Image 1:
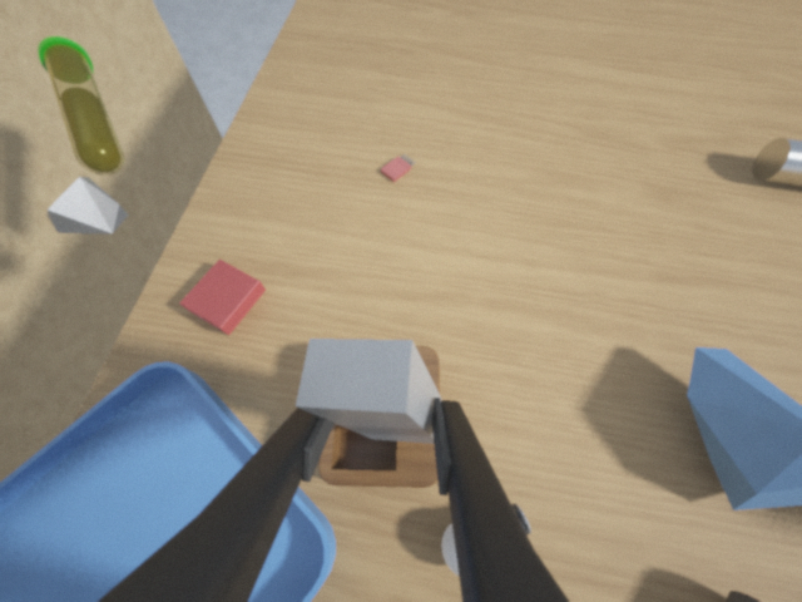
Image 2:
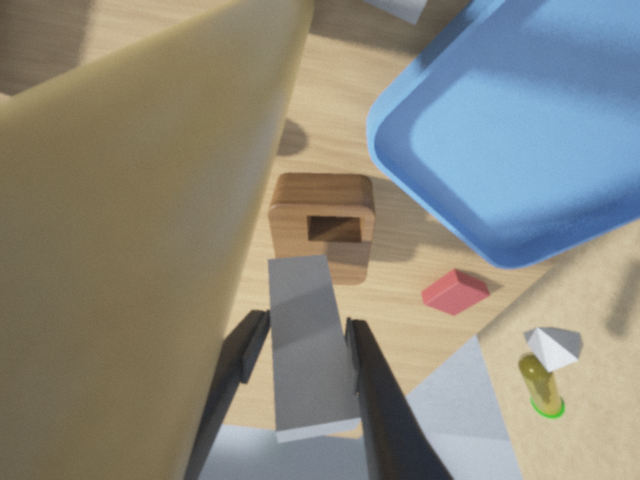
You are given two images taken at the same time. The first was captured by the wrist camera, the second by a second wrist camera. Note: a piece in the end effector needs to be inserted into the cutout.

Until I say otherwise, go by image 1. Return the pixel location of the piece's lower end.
[407, 418]
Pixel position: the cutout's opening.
[364, 447]
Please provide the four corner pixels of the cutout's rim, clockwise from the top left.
[335, 425], [397, 426], [396, 471], [330, 469]
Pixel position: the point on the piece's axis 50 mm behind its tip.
[375, 391]
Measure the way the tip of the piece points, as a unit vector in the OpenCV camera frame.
[0.20, 0.44, 0.87]
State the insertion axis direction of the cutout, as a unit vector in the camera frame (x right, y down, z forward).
[-0.01, 0.42, 0.91]
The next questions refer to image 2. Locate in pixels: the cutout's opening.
[335, 229]
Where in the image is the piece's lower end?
[297, 268]
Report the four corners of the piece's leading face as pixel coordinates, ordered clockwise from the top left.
[267, 259], [325, 254], [323, 276], [270, 281]
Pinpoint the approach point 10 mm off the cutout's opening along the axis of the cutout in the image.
[334, 243]
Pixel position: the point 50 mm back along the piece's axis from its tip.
[310, 370]
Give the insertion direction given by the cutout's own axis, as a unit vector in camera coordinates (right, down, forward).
[0.06, -0.72, 0.70]
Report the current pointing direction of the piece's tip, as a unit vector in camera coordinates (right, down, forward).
[-0.16, -0.72, 0.67]
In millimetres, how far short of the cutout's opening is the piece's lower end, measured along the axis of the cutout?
18 mm
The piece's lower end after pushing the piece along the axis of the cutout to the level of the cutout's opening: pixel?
[300, 242]
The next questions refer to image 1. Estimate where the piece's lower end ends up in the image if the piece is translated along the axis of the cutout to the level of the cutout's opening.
[406, 424]
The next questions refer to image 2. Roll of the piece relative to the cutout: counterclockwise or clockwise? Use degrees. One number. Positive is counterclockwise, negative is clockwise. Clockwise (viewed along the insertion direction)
-4
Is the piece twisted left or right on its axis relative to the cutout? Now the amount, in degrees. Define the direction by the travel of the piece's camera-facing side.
Right, 4°
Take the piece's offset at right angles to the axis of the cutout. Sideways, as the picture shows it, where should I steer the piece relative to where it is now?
Further right
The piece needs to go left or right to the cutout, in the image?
Right
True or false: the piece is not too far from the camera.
False
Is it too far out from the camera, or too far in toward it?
Too far out from the camera, 12 mm.
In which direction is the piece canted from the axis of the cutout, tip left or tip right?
Left
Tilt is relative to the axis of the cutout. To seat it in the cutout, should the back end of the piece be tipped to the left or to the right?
left
